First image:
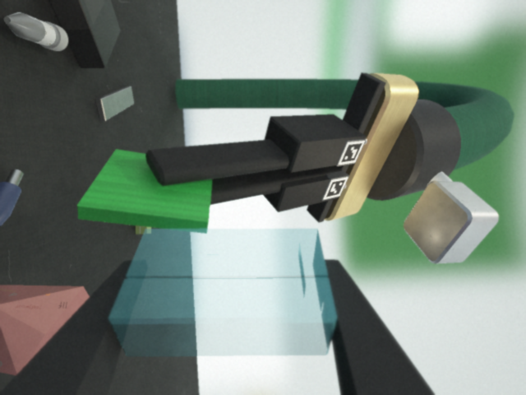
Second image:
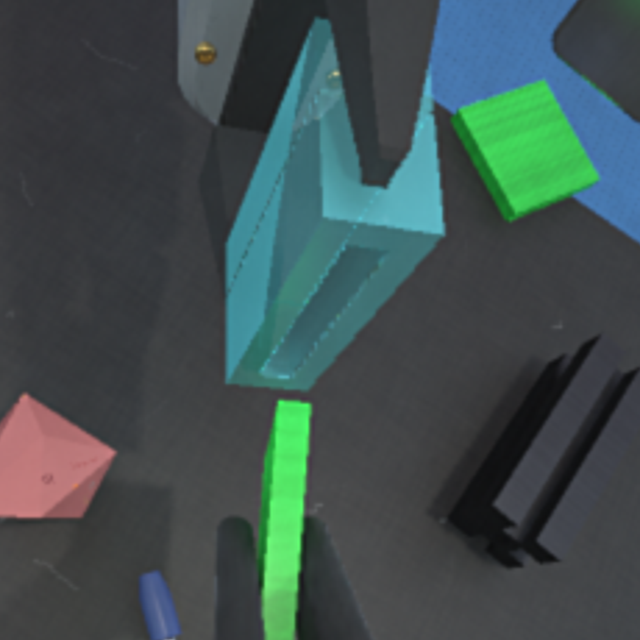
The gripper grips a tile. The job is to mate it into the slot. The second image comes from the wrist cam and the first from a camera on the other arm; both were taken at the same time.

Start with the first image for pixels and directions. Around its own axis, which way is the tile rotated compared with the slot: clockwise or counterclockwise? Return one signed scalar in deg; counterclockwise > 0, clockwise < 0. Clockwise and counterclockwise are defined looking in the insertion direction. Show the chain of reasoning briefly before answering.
Across its leading end, its midline runs from [77, 212] to [208, 228]
Matched to the slot, that would run from [80, 224] to [208, 217]
So it's rolled about 13° counterclockwise
=> 13

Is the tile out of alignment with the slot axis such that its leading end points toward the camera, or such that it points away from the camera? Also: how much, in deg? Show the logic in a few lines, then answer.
Leading end at [145, 220]
20 mm back along its center line: [154, 192]
If it were straight, that would be at [158, 189]
The difference has a component of 3.5 px away from the camera
At about 1.83 px/mm, that's 3.5 / 1.83 = 1.9 mm
Its back end leans asin(1.9 / 20) = 5° that way, so its leading end points toward the camera
=> 5 degrees toward

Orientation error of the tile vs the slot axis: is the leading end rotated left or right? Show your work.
Leading end at [145, 220]
20 mm back along its center line: [154, 192]
If it were straight, that would be at [158, 189]
The difference has a component of 2.8 px left
At about 2.43 px/mm, that's 2.8 / 2.43 = 1.2 mm
Its back end leans asin(1.2 / 20) = 3° that way, so its leading end points right
=> Right
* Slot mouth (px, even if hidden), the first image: [233, 247]
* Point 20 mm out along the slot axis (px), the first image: [236, 212]
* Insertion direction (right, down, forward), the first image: [0.01, 0.60, -0.80]
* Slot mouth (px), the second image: [313, 324]
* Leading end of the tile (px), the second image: [284, 434]
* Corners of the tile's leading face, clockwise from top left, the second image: [278, 400], [310, 403], [288, 459], [264, 457]
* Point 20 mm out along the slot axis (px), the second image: [316, 427]
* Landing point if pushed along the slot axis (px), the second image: [283, 395]
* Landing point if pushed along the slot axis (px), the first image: [137, 238]
